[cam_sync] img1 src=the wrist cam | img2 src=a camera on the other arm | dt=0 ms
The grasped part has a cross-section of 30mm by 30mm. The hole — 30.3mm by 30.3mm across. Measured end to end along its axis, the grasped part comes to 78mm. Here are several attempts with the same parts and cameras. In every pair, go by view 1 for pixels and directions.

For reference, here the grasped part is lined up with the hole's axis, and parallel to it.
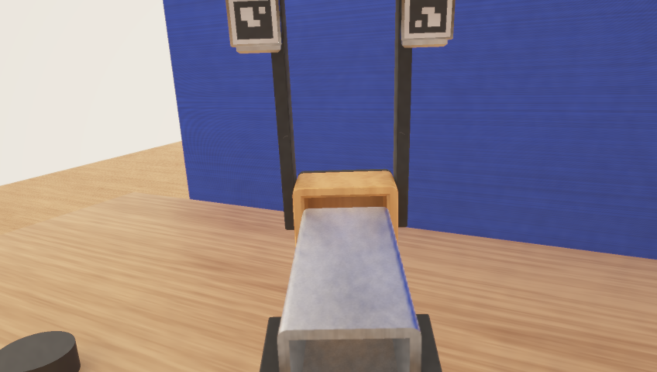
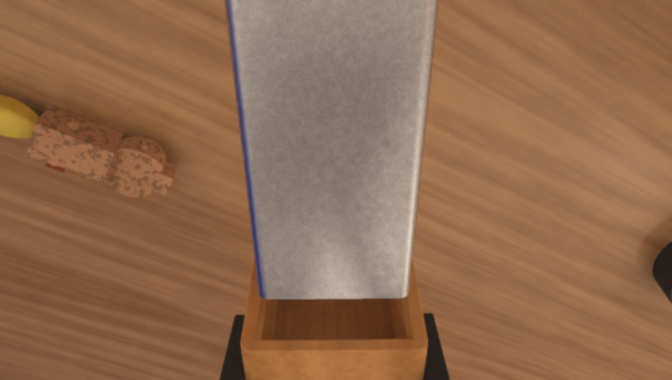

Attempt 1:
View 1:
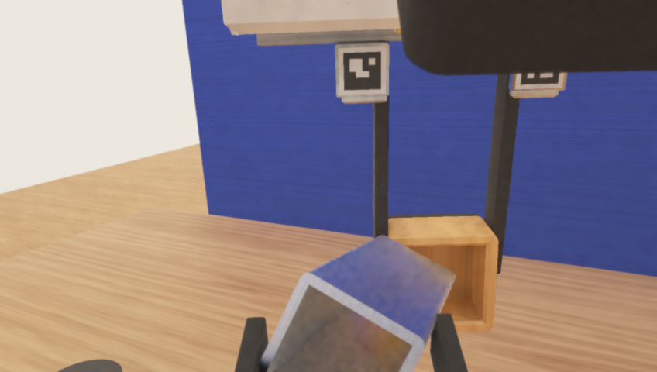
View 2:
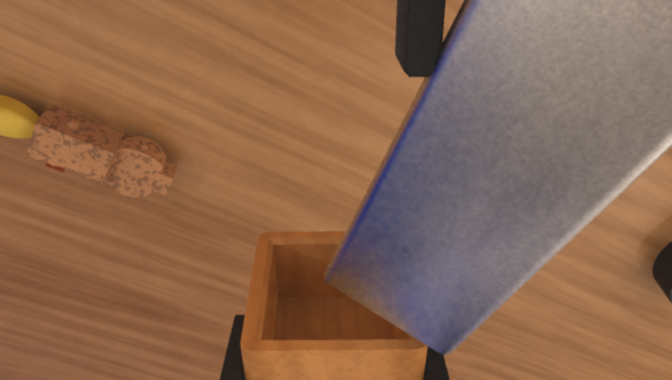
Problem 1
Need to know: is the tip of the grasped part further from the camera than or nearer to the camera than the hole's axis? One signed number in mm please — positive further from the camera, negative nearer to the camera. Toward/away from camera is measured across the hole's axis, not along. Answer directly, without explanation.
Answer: -6.8
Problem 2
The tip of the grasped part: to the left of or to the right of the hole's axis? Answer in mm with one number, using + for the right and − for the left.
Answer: -15.5
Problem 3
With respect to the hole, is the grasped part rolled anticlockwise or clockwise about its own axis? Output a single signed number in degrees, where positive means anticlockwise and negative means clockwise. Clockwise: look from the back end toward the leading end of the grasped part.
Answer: -26
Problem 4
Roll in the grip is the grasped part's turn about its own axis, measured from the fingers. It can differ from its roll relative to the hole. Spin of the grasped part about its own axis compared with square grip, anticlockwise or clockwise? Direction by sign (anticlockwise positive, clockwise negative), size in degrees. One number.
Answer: -28
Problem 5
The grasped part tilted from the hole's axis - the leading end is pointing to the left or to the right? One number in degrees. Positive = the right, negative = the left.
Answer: 11
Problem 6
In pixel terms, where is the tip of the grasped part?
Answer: (398,290)
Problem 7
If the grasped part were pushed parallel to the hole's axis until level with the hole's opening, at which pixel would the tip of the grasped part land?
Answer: (396,281)
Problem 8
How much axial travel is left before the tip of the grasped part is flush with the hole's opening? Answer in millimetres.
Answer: 6.9 mm
